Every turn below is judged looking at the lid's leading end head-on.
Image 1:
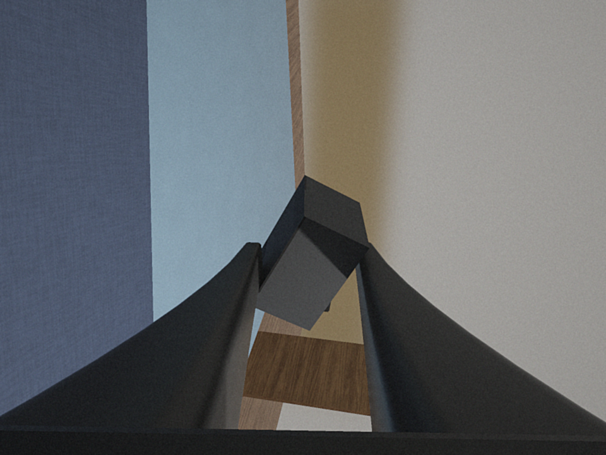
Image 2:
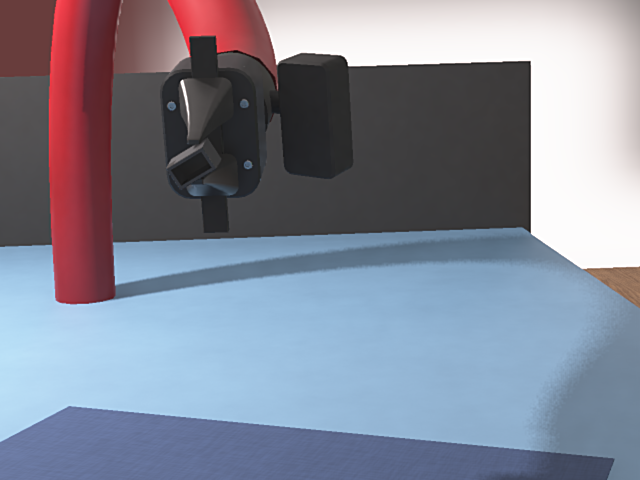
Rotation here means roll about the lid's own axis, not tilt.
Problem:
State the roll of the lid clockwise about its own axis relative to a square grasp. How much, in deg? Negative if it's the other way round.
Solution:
-29
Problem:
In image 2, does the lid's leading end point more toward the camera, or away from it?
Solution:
toward
